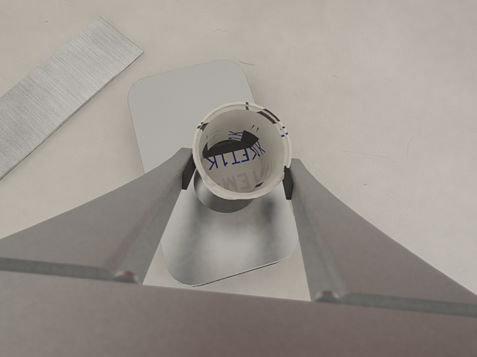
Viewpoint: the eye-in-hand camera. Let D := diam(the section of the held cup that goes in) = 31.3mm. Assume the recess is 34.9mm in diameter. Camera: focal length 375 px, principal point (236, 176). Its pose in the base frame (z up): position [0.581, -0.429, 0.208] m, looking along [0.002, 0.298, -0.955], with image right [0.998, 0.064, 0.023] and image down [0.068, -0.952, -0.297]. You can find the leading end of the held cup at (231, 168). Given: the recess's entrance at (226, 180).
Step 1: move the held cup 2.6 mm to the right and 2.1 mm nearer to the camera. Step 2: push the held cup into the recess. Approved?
No. That move goes the wrong way. Swing the held cup's top 7° to the left and 5° further from the camera, pivoting on its lower end. Move the held cup 2.6 mm to the left and 2.1 mm nearer to the camera. Then slide it straight in.

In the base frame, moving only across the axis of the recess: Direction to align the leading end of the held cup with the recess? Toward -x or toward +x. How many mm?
-x, 2.5 mm

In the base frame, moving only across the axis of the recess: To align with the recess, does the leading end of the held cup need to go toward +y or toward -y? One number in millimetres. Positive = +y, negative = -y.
-2.3

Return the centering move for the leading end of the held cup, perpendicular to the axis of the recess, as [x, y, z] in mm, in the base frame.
[-2.5, -2.3, 0.0]

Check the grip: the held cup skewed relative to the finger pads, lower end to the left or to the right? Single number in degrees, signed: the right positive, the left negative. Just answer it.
-7
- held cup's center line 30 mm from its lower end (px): (241, 152)
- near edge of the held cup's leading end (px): (231, 199)
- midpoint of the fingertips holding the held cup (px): (239, 159)
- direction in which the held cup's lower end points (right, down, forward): [-0.14, 0.21, 0.97]
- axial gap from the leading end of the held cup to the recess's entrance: 14.2 mm
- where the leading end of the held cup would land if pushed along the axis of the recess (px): (231, 176)
